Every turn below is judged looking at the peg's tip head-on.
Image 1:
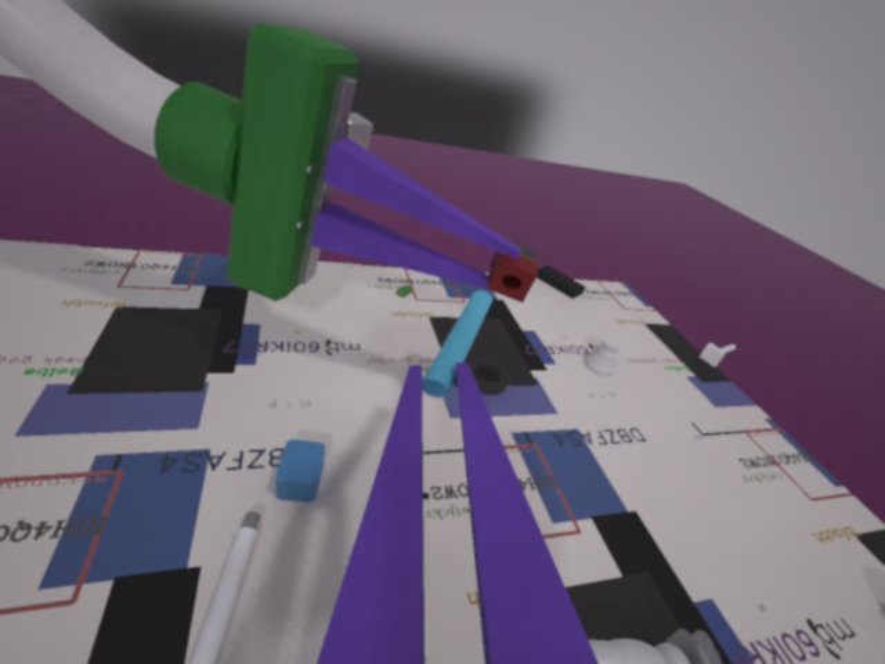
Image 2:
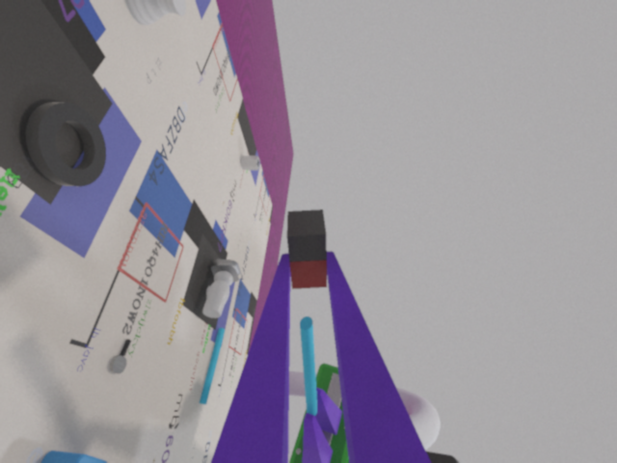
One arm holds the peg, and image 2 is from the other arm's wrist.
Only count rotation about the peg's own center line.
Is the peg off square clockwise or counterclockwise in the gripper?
counterclockwise
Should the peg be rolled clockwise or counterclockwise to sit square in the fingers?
clockwise
